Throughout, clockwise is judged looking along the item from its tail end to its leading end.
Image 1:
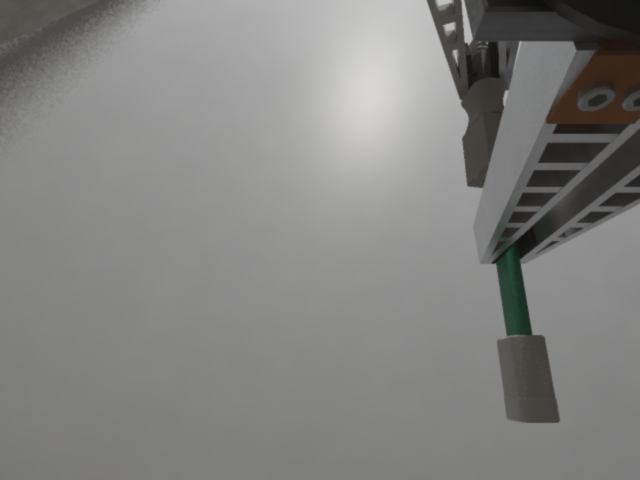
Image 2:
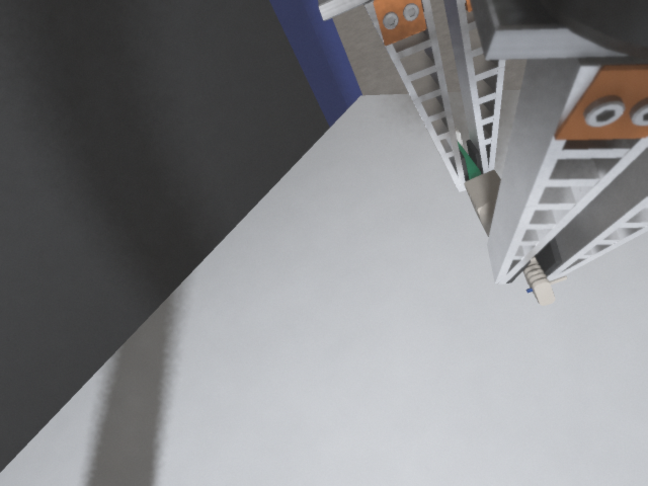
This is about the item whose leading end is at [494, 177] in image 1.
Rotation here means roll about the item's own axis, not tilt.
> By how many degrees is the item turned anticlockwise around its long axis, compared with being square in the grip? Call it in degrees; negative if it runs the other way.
28
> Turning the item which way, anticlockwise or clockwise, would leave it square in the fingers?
clockwise
